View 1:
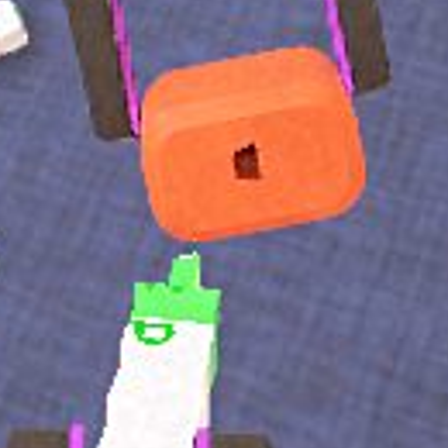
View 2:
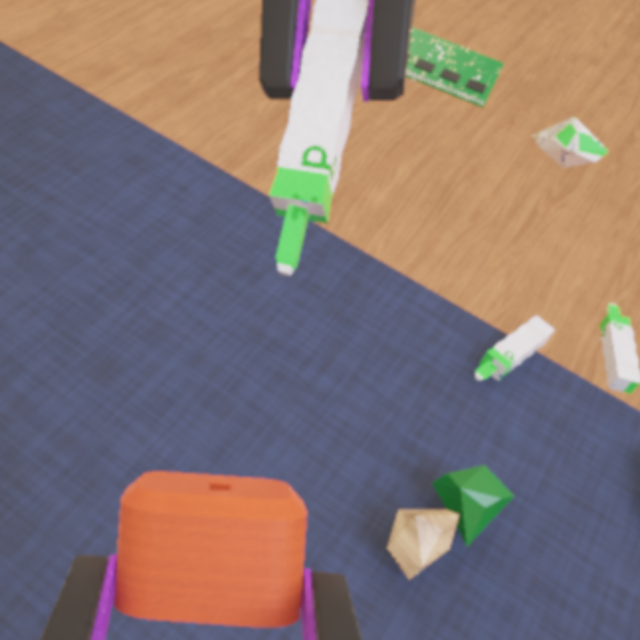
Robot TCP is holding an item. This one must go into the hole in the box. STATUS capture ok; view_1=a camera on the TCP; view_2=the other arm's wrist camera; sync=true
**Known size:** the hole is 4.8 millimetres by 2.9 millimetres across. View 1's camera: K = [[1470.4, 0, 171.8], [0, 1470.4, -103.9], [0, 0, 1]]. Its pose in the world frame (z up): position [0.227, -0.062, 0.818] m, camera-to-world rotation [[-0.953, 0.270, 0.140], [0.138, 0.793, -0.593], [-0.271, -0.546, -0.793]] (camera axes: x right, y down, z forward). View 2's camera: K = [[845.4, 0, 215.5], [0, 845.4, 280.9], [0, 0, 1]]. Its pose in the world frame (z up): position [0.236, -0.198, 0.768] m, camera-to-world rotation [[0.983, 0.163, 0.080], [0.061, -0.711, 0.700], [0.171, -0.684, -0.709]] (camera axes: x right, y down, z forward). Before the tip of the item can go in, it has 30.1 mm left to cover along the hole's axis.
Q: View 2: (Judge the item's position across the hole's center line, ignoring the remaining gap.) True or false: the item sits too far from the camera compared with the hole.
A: False
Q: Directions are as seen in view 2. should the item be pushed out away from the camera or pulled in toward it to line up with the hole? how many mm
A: pushed out away from the camera, 3 mm
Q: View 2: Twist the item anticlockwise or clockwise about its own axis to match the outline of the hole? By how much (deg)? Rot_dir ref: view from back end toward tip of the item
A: 13° anticlockwise
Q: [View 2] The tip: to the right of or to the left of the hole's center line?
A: right
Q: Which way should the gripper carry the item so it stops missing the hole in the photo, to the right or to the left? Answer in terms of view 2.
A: It should carry it to the left.
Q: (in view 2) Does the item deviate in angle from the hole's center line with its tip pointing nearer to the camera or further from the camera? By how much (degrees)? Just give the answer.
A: 11° nearer
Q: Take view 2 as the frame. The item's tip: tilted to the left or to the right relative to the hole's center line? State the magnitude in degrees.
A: 9° left
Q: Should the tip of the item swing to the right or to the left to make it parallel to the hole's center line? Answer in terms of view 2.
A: right
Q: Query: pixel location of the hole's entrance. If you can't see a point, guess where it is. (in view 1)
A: [246, 164]
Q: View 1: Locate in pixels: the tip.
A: [188, 263]
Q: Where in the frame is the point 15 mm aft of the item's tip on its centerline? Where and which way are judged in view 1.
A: [168, 369]
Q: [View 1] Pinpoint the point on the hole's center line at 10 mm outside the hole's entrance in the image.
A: [251, 197]
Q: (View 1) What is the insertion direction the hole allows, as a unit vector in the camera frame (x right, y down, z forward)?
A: [-0.01, -0.18, 0.98]
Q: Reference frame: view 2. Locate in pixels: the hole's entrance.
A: [220, 486]
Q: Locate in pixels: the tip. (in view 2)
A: [284, 273]
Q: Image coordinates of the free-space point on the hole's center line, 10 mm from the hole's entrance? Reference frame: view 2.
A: [225, 414]
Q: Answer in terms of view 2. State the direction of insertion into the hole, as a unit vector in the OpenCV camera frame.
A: [-0.07, 1.00, -0.02]
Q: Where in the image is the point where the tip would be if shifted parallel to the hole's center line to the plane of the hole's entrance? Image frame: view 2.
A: [269, 494]
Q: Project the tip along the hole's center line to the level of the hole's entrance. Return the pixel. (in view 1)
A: [184, 151]
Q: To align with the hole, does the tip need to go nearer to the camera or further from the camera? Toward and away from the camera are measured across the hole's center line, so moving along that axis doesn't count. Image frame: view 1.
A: further
